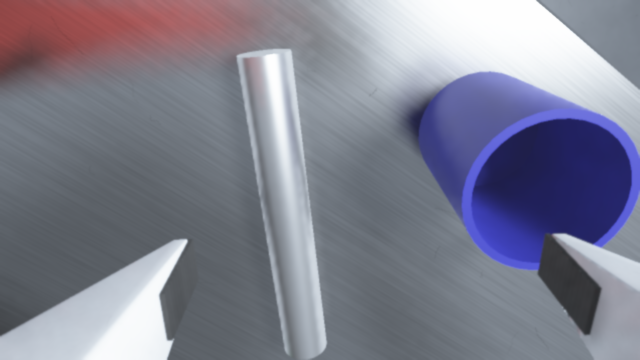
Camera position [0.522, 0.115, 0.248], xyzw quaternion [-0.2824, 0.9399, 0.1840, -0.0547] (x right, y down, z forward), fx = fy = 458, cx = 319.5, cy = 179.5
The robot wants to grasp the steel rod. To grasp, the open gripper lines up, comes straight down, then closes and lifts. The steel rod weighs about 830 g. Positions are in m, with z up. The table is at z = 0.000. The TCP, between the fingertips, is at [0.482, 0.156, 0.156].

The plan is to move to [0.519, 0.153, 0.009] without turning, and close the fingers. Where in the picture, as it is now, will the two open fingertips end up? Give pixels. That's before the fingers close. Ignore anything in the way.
[207, 66] and [363, 63]

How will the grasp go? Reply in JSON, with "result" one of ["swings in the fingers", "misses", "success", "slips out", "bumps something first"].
{"result": "swings in the fingers"}
